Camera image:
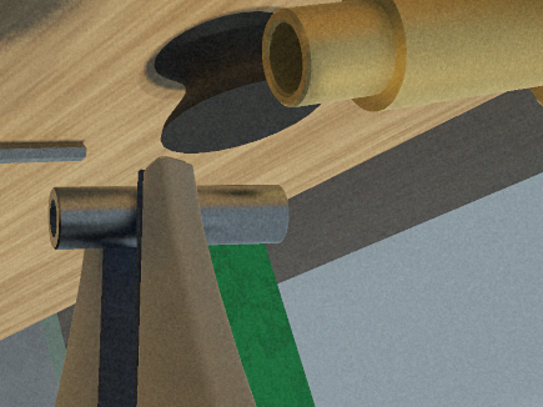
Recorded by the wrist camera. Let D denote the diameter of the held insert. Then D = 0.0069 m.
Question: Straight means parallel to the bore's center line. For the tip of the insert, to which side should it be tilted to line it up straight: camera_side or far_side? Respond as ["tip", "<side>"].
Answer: ["tip", "far_side"]
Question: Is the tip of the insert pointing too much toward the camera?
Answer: Yes
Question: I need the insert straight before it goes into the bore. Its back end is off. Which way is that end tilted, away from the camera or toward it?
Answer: Away from the camera.
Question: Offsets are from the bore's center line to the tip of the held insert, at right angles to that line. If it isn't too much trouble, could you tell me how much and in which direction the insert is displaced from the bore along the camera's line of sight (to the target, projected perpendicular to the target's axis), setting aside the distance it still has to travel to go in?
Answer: 2.3 mm away from the camera
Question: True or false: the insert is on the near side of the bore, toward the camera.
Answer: False
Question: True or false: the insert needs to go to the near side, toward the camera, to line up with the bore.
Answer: True
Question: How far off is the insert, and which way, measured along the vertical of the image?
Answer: 17.7 mm toward the bottom
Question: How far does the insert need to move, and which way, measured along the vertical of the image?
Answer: 17.7 mm toward the top
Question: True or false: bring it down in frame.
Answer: False
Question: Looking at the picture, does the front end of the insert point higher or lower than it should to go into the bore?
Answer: lower
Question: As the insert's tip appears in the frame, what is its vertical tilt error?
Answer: Tip tilted down
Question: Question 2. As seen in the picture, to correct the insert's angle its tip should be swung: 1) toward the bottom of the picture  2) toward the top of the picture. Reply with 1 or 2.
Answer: 2
